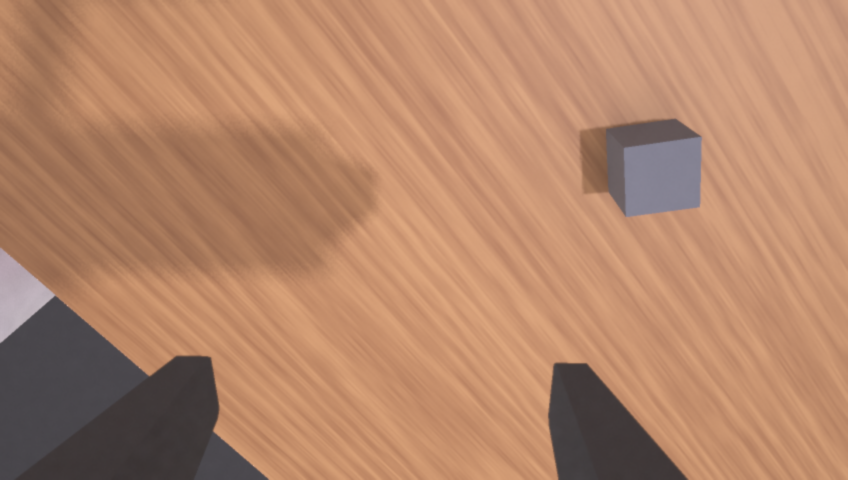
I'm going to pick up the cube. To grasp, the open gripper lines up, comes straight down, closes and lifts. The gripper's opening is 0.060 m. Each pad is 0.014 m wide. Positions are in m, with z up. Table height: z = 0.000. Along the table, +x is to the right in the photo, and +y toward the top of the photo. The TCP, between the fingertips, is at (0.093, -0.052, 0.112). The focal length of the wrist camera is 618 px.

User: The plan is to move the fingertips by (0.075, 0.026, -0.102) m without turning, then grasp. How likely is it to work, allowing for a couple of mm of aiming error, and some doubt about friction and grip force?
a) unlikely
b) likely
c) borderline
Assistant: c

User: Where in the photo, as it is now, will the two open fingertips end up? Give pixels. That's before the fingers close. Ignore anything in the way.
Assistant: (555, 112) and (751, 114)
